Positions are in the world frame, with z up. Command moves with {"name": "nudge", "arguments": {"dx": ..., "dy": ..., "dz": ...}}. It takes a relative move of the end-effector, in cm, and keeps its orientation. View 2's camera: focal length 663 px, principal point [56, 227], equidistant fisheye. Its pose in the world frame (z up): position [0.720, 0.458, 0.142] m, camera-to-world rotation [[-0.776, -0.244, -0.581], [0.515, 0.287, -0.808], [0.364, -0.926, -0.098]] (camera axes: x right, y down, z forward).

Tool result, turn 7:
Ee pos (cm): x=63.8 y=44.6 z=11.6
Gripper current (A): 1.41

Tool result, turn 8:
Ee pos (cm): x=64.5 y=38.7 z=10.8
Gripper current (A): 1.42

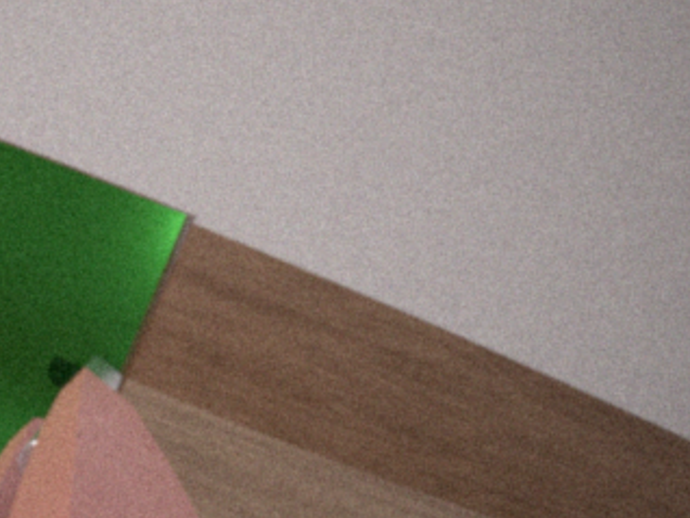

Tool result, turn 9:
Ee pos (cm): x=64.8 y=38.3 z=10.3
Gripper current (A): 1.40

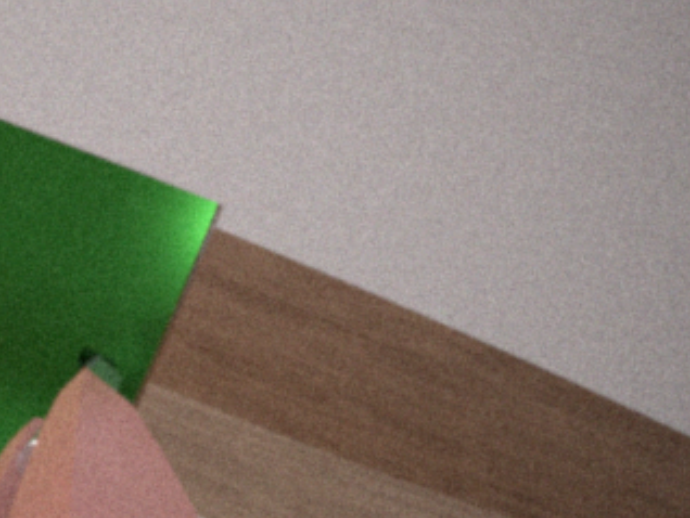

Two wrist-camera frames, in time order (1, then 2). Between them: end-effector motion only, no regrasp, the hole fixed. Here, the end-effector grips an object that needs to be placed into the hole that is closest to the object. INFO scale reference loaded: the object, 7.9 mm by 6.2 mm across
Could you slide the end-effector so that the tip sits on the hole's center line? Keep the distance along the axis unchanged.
{"name": "nudge", "arguments": {"dx": 0.2, "dy": -0.2, "dz": 0.1}}
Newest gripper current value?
1.40 A
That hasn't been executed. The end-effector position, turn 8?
x=64.5 y=38.7 z=10.8
